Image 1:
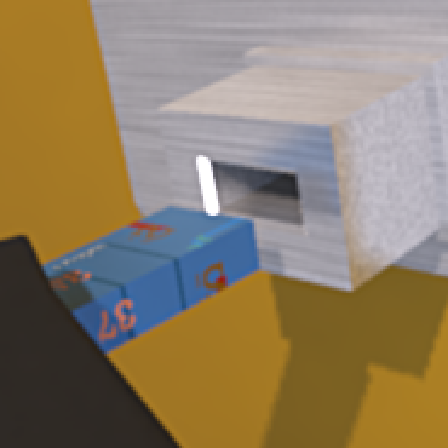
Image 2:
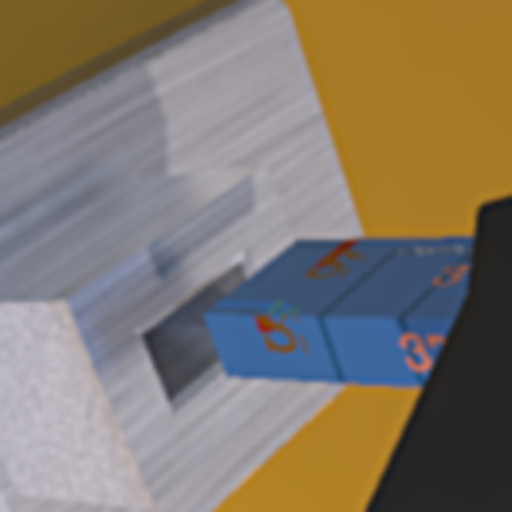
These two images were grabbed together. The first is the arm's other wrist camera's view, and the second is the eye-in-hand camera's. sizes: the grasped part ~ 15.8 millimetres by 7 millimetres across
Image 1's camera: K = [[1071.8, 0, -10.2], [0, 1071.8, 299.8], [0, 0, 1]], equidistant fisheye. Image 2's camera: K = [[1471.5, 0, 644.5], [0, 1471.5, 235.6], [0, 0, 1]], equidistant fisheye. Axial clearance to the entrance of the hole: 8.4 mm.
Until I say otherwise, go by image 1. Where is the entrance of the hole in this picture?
(250, 195)
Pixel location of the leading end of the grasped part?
(215, 235)
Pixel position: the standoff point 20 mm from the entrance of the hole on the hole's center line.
(151, 250)
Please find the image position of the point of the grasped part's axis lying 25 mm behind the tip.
(78, 304)
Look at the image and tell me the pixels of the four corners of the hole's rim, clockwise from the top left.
(203, 163), (291, 176), (299, 229), (212, 213)
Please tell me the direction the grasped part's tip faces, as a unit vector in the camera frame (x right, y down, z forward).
[0.79, -0.38, 0.48]
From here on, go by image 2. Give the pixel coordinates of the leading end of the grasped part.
(260, 306)
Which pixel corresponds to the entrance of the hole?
(211, 329)
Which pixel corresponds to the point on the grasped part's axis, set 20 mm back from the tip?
(422, 309)
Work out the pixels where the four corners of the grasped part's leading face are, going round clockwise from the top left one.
(204, 315), (293, 244), (311, 298), (225, 371)
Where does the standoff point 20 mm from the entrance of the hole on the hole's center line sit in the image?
(359, 326)
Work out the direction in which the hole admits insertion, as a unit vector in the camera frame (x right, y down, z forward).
[-0.88, 0.05, 0.47]
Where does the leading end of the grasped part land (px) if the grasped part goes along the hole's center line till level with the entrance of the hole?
(201, 308)
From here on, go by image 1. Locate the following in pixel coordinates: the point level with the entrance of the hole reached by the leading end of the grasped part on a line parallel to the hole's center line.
(255, 212)
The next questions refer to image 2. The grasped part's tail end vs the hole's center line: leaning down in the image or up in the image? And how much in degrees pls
Down, 2 deg
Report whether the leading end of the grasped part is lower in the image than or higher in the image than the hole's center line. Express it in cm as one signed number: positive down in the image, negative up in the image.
-0.2
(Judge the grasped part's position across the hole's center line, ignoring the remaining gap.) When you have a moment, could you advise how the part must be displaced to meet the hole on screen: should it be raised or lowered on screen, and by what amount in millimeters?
Lowered, 2 mm
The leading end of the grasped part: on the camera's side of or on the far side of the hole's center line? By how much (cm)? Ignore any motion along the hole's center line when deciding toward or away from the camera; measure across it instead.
Camera's side, 0.1 cm
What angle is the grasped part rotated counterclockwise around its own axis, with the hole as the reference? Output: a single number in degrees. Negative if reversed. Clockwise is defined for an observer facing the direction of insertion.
1
